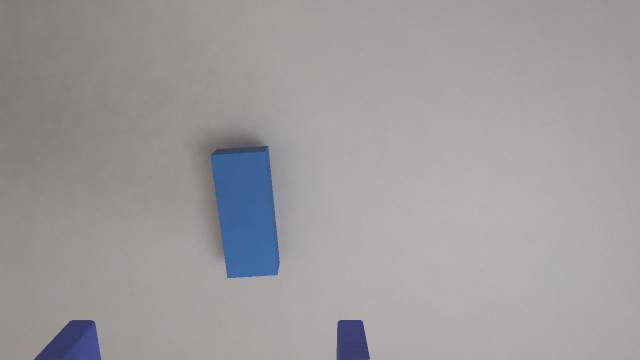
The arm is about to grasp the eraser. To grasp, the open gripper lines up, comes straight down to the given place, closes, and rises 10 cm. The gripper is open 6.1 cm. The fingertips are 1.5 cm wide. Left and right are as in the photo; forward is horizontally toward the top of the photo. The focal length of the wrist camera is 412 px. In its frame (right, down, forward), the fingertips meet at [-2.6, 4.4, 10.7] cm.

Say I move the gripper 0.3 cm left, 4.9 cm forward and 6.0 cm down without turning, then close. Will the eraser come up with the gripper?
No.
